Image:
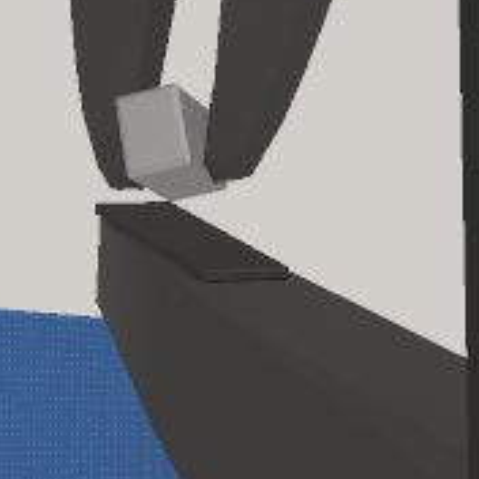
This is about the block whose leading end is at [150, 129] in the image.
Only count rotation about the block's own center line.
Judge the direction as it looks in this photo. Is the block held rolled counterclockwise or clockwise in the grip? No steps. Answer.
counterclockwise
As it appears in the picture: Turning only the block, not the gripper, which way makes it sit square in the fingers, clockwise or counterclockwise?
clockwise
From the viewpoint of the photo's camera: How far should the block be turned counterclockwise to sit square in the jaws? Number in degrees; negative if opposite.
-7.6
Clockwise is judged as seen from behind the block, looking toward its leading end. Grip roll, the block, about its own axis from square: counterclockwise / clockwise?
clockwise
